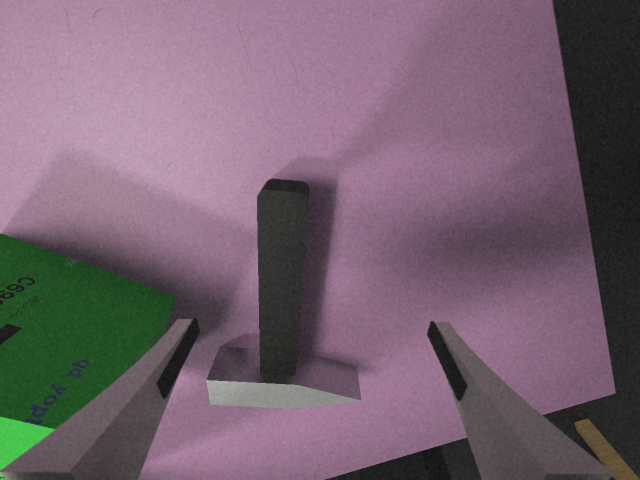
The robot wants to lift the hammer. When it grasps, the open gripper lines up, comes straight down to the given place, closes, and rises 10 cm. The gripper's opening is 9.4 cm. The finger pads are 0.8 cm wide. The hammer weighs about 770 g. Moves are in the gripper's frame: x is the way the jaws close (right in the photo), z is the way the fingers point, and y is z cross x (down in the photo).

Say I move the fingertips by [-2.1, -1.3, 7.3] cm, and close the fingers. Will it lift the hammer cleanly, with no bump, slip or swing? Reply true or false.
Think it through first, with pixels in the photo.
Open fingertips: [207, 222] and [357, 224]
Their height above the table: 0.7 cm
Way in: clear.
The fingers overlap it by 1.6 cm from their tips.
Width at the pads: 2.8 cm
Once gripped, the pads press on it head-on.
Weight: about 770 g
Center of mass: [274, 372], 13.2 cm horizontally from the middle of where it's gripped
That's more twist than the pads can resist.
Answer: false
